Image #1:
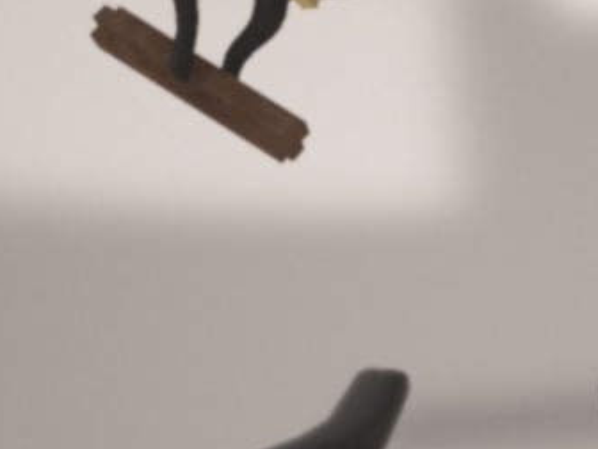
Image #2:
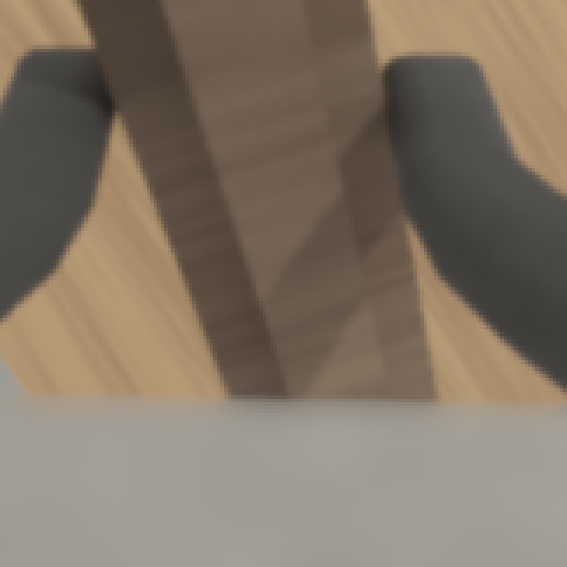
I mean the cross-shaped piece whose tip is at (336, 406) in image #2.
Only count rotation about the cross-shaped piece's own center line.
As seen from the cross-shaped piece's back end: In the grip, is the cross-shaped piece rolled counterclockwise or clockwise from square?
counterclockwise
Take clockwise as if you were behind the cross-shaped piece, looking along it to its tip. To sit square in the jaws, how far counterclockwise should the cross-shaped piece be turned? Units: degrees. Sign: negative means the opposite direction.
-16
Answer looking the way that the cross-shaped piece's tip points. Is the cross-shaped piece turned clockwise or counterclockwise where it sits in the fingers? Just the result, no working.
counterclockwise
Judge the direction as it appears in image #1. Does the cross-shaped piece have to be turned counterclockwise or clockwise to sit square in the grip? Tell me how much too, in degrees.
counterclockwise, 16°
